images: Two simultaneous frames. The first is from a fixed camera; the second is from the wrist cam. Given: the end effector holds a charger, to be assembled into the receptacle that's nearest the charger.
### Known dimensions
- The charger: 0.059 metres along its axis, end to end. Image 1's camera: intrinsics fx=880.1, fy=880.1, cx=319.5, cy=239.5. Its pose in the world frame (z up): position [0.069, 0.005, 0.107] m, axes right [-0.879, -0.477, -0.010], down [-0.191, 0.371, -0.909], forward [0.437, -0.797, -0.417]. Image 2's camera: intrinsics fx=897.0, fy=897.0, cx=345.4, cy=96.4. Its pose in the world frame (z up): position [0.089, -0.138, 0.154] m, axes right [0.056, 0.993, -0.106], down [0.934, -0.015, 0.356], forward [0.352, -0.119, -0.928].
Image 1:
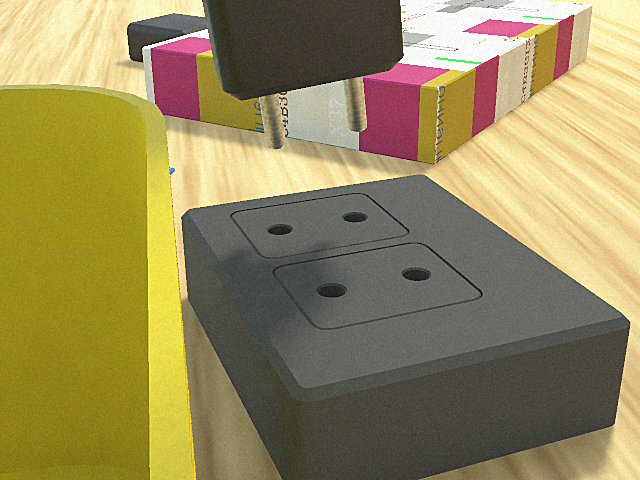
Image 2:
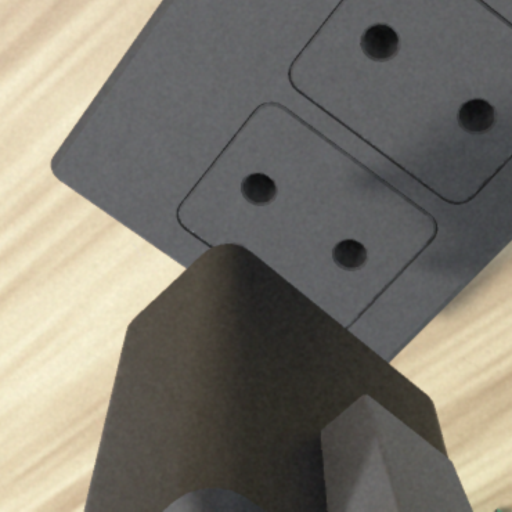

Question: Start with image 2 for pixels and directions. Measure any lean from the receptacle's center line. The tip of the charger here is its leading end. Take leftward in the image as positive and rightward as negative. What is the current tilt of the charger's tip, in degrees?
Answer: 11°
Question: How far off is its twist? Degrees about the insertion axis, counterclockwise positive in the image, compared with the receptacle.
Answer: -9
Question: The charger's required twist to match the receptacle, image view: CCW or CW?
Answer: CCW
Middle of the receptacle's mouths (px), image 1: (317, 223)
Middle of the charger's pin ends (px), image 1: (317, 137)
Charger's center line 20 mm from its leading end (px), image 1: (306, 54)
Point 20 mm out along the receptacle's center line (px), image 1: (316, 142)
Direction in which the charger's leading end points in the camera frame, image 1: [0.11, 0.82, 0.56]
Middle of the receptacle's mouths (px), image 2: (305, 222)
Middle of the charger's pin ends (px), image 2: (282, 293)
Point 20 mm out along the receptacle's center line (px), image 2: (284, 289)
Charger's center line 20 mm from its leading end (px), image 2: (286, 384)
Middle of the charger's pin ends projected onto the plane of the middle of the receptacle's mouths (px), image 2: (304, 221)
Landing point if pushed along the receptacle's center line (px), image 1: (318, 223)
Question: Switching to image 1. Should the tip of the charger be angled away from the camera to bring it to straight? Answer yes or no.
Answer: no
